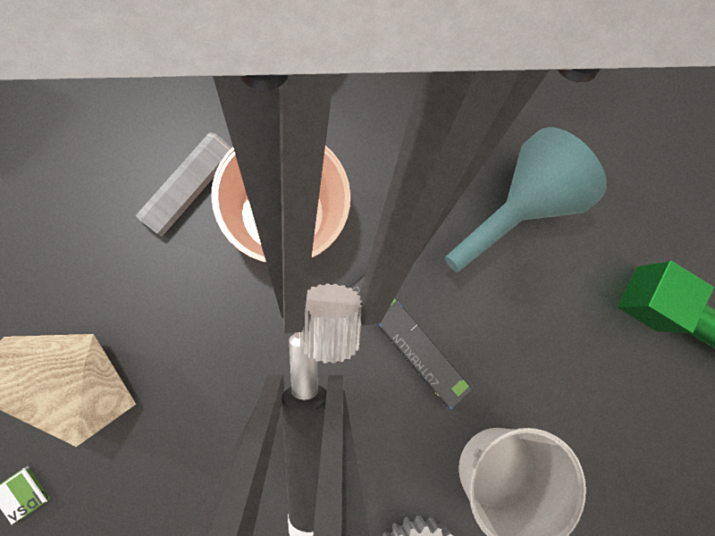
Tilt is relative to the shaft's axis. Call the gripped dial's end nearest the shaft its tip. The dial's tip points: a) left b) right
a
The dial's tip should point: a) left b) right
b
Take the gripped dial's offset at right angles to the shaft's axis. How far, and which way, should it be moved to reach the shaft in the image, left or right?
8 mm left
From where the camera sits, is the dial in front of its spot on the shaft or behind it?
in front
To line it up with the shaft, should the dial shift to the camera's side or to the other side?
the other side
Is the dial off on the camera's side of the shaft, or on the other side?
the camera's side
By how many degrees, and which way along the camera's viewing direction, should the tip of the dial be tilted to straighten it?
8° toward the camera
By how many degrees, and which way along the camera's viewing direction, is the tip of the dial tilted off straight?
8° away from the camera
